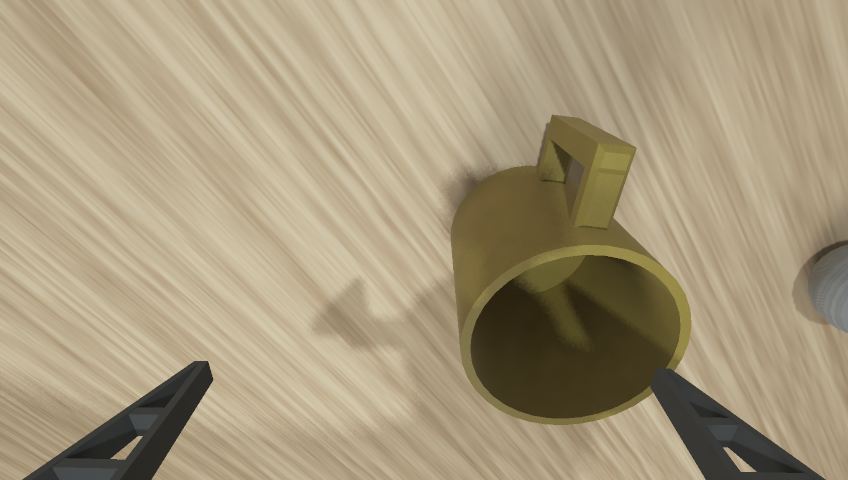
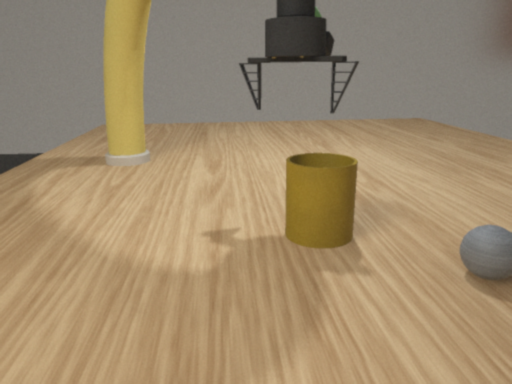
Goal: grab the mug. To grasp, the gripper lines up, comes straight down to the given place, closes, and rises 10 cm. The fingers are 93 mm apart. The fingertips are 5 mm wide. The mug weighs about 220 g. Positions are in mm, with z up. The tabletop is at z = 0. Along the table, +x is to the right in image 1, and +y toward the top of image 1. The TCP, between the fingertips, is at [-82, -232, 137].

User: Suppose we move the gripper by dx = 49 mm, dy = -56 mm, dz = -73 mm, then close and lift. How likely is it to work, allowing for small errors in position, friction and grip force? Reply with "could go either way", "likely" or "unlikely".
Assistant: could go either way

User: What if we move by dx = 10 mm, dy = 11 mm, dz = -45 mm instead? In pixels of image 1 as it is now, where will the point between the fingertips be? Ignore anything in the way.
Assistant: [465, 234]

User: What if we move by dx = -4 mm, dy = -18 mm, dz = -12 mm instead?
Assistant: [415, 392]

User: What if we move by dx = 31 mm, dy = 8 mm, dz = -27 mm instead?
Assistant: [551, 276]

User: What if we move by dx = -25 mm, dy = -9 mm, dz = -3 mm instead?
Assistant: [320, 394]

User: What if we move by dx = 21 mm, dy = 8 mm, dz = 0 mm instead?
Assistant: [537, 344]

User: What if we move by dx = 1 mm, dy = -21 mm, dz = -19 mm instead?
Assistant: [432, 381]
